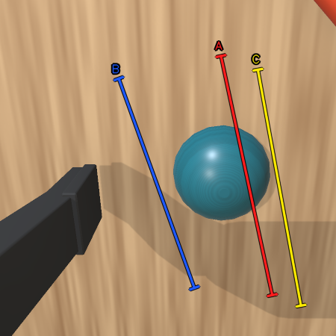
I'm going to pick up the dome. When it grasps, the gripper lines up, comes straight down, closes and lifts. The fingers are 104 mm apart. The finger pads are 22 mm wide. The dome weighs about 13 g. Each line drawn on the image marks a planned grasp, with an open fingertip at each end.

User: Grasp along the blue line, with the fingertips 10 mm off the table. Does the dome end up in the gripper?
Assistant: No
